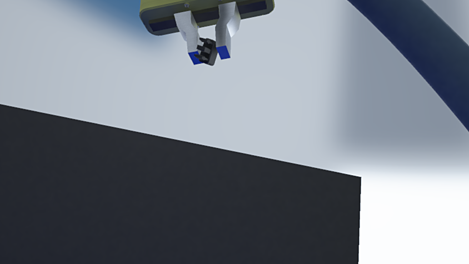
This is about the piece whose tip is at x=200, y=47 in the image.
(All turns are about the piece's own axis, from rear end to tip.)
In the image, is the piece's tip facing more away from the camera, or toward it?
toward

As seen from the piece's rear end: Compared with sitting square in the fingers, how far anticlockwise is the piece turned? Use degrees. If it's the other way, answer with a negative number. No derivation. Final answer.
28

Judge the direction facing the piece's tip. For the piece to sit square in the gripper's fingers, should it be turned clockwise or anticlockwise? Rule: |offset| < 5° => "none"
anticlockwise
